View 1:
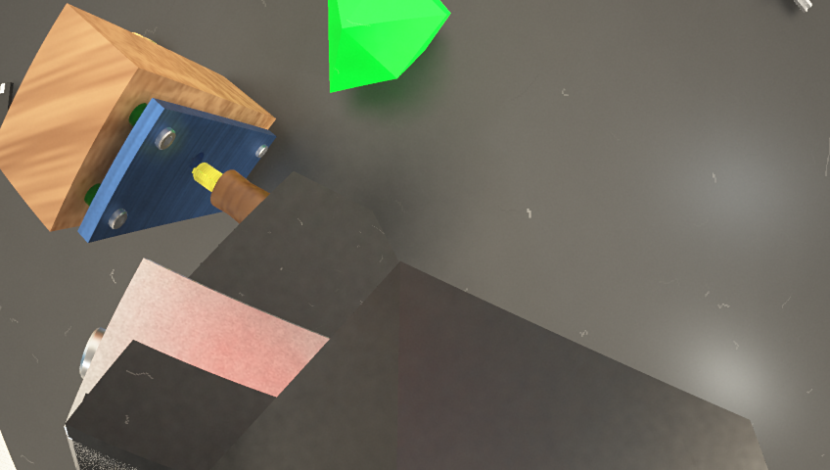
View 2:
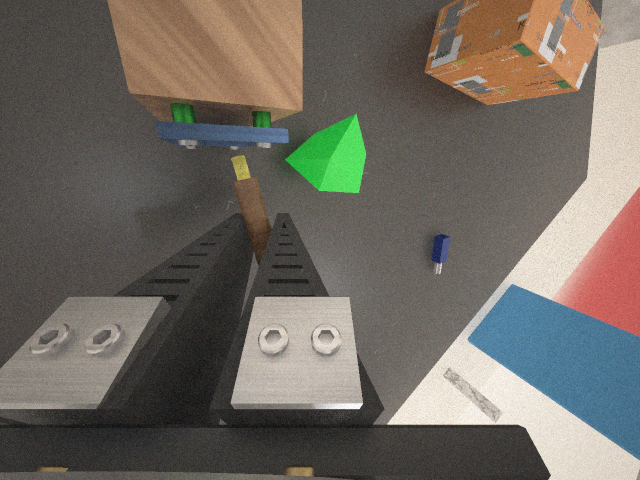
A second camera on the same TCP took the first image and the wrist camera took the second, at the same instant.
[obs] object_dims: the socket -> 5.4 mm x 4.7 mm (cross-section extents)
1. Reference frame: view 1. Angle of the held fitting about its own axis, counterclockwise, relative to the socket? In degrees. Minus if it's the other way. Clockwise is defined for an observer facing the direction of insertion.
-0.3
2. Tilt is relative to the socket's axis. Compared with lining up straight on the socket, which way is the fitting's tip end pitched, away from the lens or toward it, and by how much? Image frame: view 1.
Away from the lens, 14.9°
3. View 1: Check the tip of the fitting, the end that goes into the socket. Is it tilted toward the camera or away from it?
Away from it
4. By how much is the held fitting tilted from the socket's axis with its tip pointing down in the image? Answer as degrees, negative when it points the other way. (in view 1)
5.2
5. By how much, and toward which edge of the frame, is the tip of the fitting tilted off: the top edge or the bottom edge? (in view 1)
5.2° toward the bottom edge
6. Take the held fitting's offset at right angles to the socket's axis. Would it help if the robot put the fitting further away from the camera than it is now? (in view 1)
Yes
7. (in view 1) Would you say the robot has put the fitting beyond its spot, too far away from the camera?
No
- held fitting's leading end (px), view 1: (200, 171)
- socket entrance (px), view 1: (196, 160)
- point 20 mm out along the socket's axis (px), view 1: (260, 216)
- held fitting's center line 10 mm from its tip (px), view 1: (232, 193)
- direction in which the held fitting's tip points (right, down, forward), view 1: [-0.84, -0.52, 0.15]
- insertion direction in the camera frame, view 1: [-0.77, -0.63, -0.08]
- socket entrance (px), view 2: (234, 144)
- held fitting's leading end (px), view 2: (237, 157)
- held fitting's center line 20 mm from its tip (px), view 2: (255, 215)
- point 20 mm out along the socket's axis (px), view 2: (240, 201)
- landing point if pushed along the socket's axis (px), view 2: (236, 143)
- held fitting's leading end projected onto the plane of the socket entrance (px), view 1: (187, 159)
